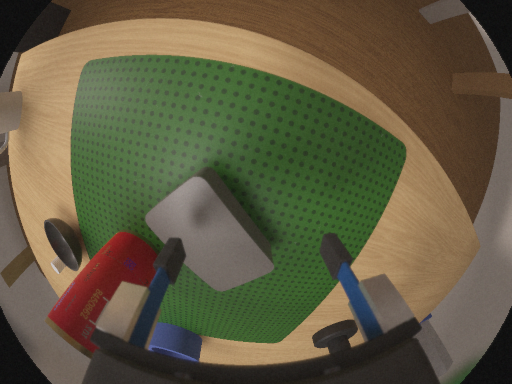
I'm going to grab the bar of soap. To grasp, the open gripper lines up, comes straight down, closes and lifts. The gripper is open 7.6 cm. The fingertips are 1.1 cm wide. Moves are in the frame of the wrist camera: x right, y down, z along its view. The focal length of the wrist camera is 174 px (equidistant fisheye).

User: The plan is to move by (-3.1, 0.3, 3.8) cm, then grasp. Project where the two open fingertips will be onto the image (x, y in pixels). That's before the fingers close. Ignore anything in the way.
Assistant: (167, 233) and (262, 234)

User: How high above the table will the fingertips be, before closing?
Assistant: 1.2 cm

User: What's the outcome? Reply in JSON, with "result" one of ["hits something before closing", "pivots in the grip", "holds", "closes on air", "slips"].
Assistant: {"result": "holds"}
